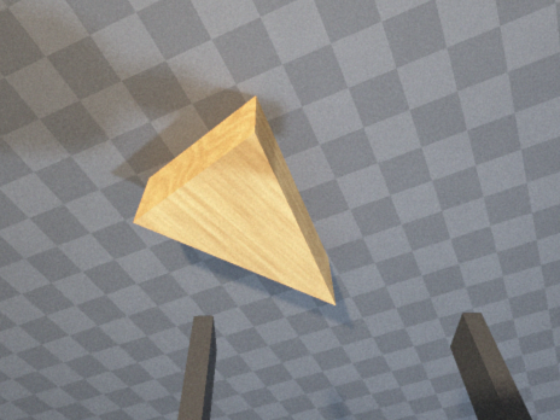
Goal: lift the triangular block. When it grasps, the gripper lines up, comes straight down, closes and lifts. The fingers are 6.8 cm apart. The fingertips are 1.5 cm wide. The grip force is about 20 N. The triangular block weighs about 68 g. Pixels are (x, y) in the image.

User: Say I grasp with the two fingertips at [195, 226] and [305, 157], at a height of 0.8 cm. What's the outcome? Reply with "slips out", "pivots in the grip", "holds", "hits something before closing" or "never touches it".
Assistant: holds
